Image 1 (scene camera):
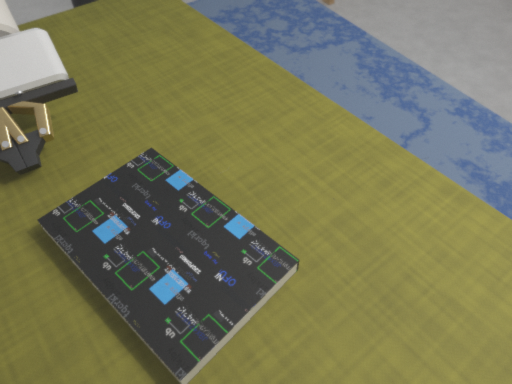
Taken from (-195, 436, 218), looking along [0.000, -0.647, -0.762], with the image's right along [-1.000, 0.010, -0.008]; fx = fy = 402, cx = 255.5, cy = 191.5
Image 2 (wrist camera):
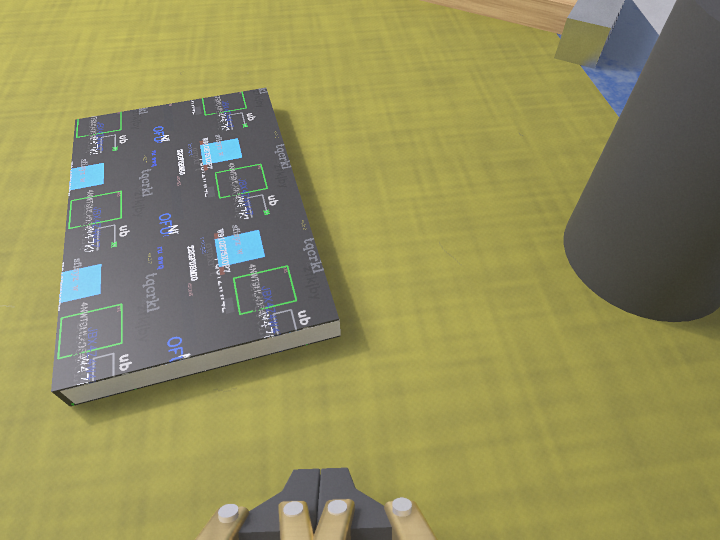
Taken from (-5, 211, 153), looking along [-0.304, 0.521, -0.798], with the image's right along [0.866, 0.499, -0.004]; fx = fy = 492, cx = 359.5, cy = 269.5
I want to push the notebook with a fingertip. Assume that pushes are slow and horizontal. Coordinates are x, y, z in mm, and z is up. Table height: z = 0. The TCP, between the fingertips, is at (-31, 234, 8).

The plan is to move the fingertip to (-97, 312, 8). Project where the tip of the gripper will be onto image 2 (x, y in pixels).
(289, 223)

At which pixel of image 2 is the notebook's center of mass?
(189, 212)

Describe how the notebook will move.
It slides, and turns counterclockwise by about 20° (seen from above).
